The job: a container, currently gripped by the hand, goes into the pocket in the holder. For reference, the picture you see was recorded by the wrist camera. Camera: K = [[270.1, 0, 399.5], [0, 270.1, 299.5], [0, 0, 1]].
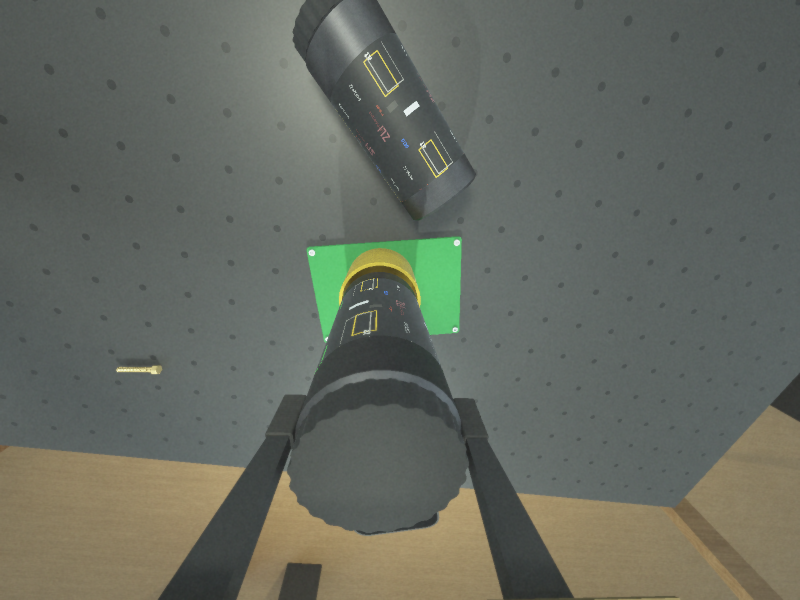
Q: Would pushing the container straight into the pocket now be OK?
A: Yes. It's lined up and straight, so push it straight in.
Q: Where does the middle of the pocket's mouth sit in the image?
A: [380, 302]
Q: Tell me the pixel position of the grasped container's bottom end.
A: [379, 307]
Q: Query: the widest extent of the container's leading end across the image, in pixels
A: 70
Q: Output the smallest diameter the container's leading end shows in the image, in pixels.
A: 64
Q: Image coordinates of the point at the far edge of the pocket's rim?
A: [378, 335]
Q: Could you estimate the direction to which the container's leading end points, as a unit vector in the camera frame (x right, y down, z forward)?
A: [-0.07, -0.35, 0.93]
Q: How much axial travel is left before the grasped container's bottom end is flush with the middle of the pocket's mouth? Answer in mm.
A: 9.4 mm
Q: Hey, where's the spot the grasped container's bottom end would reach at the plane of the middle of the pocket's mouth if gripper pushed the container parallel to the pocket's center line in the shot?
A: [380, 303]
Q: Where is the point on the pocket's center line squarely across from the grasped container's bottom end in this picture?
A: [379, 306]
